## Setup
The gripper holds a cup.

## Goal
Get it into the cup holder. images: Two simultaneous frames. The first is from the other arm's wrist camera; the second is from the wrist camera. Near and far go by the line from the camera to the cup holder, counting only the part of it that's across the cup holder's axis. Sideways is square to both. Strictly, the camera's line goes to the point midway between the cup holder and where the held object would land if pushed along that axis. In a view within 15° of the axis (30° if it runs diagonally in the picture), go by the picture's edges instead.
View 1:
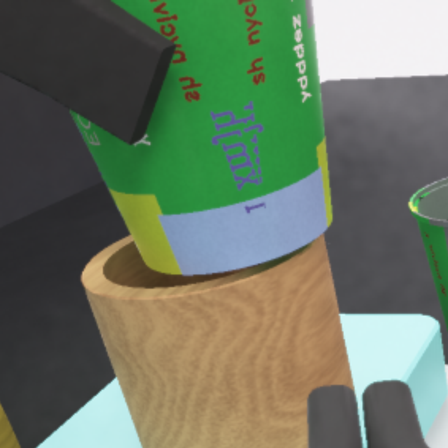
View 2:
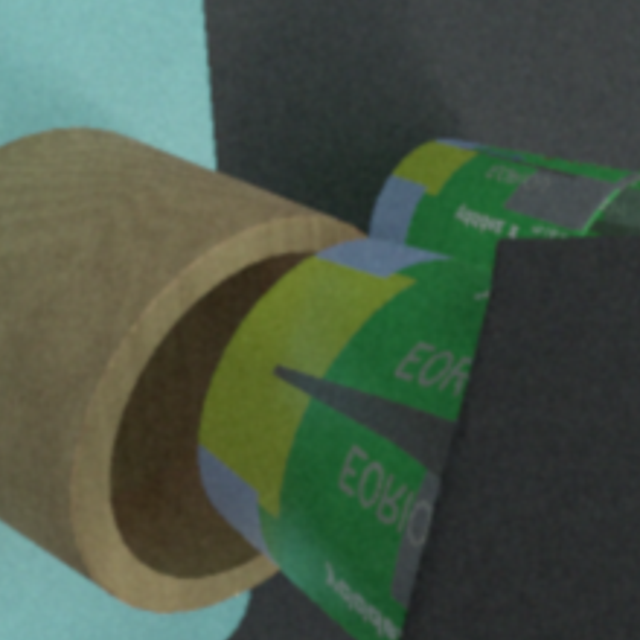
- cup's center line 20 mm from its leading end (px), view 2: (432, 440)
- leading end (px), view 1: (238, 234)
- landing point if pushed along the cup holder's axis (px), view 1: (241, 245)
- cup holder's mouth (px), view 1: (202, 246)
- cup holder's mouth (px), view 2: (259, 413)
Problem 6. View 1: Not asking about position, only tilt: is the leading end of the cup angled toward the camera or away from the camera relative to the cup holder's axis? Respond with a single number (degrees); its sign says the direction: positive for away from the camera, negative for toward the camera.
0
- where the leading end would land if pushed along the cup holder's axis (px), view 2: (315, 378)
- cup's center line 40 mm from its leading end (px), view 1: (184, 42)
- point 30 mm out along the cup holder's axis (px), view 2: (423, 499)
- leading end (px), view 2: (328, 384)
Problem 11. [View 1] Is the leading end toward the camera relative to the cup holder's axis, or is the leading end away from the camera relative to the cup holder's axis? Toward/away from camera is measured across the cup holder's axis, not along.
toward
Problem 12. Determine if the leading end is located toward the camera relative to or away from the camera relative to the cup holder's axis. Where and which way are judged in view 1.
toward
